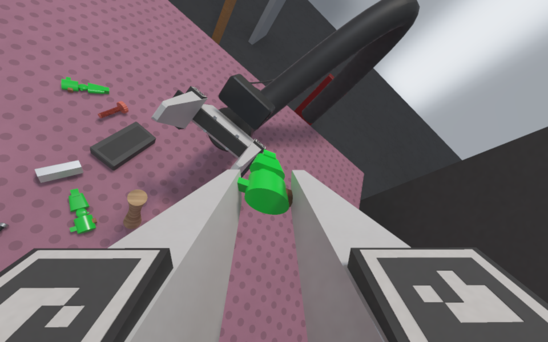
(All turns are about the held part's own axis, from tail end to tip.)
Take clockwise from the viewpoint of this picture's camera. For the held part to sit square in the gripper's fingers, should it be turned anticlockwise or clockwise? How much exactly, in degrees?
Anticlockwise, 21°
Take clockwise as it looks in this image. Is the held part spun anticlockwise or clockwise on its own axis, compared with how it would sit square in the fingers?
Clockwise
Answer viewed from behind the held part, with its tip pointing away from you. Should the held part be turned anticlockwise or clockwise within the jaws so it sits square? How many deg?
Anticlockwise, 21°
